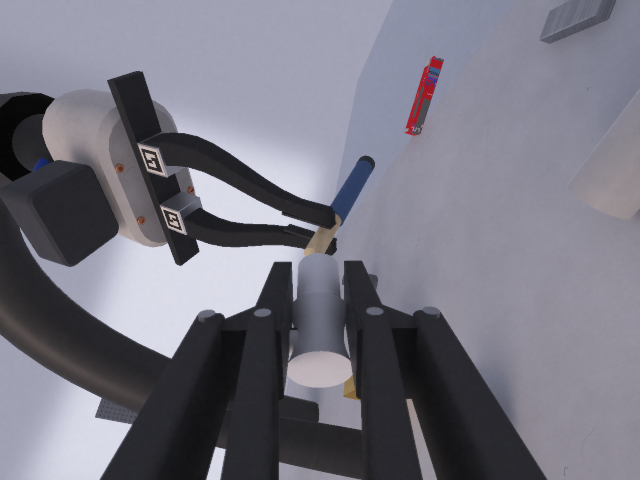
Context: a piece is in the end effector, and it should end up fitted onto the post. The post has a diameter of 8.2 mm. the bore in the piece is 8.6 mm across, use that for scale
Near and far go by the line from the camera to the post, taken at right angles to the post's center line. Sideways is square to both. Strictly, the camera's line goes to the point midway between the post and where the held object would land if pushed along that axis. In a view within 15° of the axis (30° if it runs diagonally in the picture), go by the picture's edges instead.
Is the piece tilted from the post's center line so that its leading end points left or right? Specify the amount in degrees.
20 deg left
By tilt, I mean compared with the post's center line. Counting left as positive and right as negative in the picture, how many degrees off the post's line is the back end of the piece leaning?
-20°
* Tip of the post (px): (312, 255)
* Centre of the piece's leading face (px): (318, 267)
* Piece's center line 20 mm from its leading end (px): (318, 304)
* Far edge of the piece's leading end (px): (311, 280)
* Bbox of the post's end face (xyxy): [303, 247, 321, 262]
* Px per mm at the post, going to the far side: 1.6
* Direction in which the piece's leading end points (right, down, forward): [-0.01, -0.67, 0.75]
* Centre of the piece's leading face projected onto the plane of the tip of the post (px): (322, 259)
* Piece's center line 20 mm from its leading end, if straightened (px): (299, 301)
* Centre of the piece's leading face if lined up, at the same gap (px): (307, 263)
